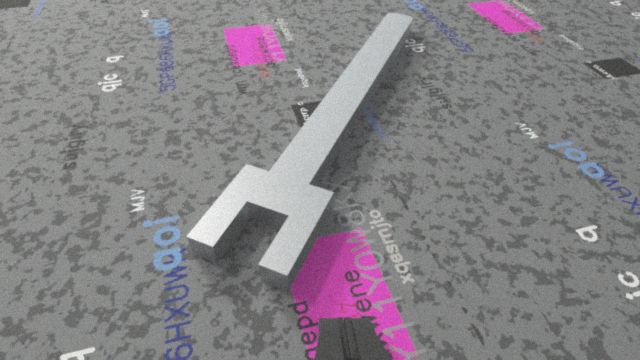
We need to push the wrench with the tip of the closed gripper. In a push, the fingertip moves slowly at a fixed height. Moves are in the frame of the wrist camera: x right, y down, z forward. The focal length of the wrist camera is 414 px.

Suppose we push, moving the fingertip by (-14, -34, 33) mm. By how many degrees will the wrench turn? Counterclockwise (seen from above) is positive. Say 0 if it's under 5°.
-8

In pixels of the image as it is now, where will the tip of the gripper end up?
(301, 203)
